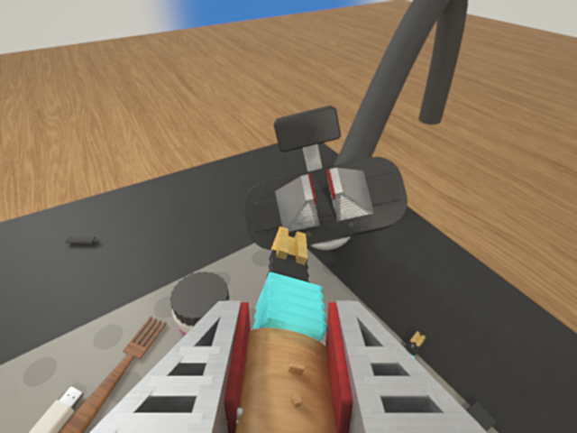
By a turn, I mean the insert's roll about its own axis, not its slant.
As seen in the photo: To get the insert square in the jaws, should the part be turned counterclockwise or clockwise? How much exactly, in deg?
19° counterclockwise

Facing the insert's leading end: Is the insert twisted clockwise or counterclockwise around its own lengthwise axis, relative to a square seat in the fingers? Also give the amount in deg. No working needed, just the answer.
19° counterclockwise
